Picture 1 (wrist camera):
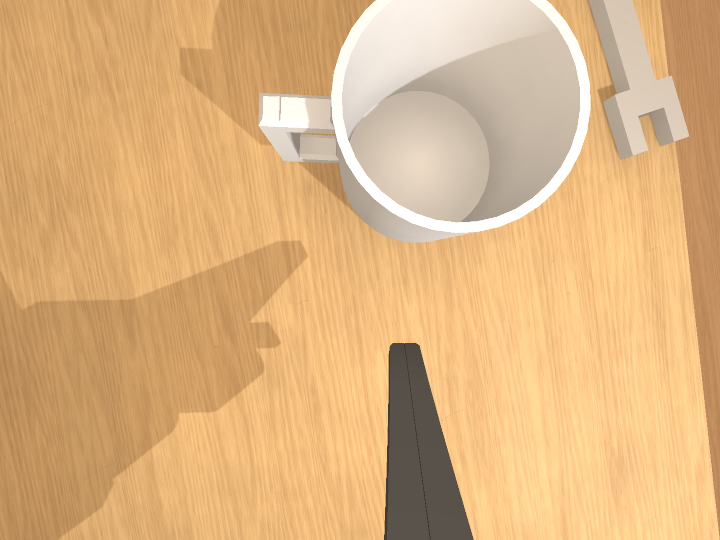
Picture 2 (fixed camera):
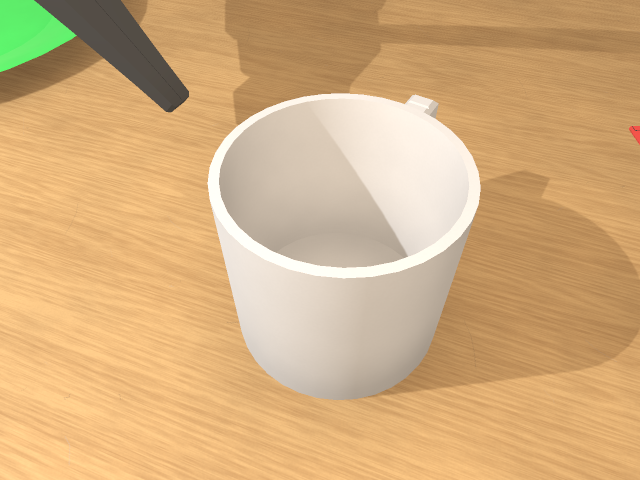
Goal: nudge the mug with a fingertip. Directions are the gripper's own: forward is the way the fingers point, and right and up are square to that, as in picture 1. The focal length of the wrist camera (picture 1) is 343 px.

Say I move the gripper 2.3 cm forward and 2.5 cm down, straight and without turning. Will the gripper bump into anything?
No

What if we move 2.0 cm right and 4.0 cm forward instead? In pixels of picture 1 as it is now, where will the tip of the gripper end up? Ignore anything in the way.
(436, 265)

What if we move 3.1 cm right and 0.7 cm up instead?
(488, 335)

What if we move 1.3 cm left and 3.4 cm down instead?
(366, 382)

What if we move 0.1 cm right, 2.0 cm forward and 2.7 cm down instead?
(395, 335)

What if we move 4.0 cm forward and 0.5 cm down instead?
(393, 273)

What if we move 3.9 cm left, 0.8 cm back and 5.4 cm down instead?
(312, 416)

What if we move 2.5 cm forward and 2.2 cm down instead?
(392, 320)
